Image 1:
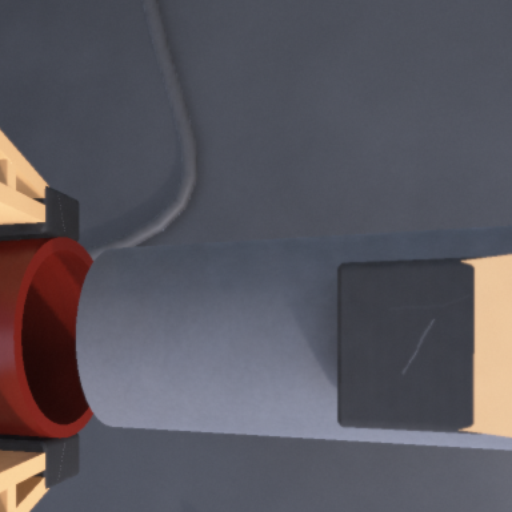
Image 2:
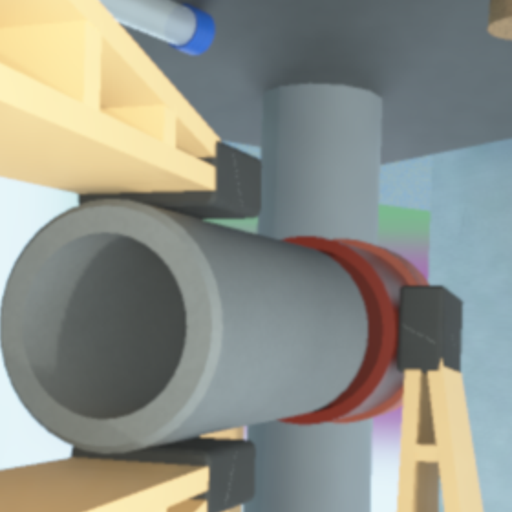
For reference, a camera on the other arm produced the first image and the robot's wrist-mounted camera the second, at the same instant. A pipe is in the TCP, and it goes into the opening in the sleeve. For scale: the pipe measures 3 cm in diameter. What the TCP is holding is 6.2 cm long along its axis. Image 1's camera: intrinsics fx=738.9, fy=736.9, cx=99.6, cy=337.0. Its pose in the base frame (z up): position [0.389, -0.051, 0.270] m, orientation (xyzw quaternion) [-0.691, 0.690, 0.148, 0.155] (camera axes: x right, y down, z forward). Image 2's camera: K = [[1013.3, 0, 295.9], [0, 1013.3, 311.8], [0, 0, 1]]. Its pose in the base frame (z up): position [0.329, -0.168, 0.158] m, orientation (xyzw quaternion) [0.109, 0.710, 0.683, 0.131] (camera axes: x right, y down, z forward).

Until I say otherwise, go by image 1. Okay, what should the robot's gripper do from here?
It's lined up and straight, so push it straight in.
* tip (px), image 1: [117, 337]
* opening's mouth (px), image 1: [67, 337]
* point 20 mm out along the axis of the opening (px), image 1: [176, 337]
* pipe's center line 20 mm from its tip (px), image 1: [233, 337]
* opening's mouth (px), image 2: [302, 330]
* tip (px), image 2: [285, 329]
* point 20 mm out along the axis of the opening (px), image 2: [263, 329]
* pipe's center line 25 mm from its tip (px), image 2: [228, 328]
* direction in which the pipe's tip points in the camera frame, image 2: [0.33, 0.02, 0.94]
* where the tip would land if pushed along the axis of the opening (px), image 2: [302, 329]
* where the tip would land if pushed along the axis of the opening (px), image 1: [68, 337]
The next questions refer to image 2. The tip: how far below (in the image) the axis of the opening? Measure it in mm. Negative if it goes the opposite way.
0
